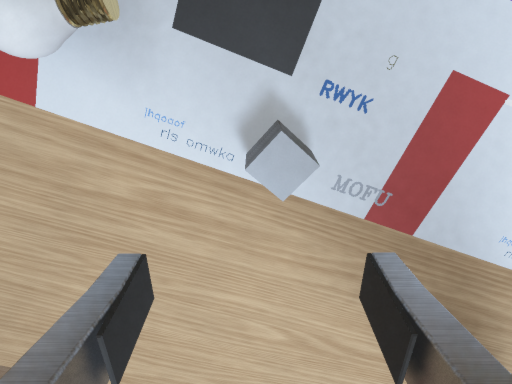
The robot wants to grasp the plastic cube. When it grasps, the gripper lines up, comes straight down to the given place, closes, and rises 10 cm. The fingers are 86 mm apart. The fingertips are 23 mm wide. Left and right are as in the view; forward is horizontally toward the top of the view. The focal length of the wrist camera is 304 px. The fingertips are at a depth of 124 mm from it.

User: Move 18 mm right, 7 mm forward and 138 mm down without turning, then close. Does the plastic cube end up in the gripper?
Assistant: Yes.

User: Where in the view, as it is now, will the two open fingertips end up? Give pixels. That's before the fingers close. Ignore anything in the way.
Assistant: (225, 155) and (332, 154)

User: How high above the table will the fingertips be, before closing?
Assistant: 3 mm
